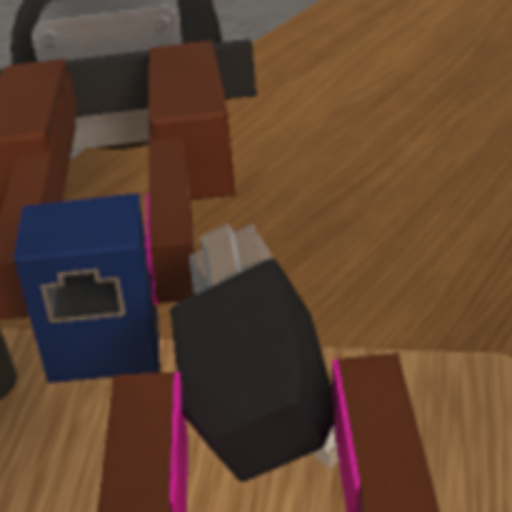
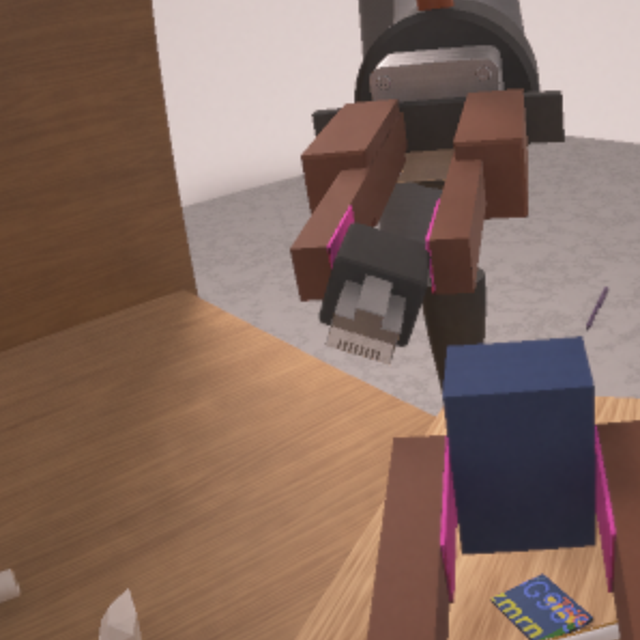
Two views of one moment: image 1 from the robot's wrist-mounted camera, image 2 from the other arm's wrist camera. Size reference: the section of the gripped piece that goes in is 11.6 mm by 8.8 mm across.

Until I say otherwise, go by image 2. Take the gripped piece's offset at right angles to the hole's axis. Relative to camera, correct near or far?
Far
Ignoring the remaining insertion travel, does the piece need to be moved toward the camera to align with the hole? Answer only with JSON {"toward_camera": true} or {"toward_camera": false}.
{"toward_camera": false}
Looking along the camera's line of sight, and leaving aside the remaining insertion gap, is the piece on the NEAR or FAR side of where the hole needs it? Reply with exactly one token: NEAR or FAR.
NEAR
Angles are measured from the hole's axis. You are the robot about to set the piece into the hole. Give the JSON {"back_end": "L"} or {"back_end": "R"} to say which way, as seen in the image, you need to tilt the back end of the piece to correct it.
{"back_end": "R"}
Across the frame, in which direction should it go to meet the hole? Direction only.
right
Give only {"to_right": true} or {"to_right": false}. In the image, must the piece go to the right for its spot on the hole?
{"to_right": true}
